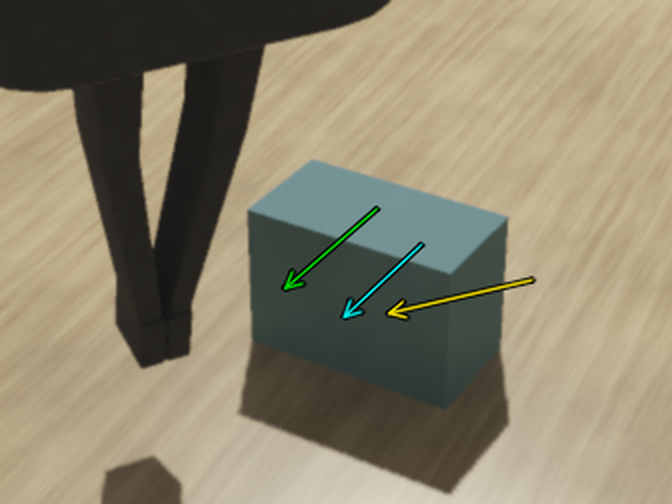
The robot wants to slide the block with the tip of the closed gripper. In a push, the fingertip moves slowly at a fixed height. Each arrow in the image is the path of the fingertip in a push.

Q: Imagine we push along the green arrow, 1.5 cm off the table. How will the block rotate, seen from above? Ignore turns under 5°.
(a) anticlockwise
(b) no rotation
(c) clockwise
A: a
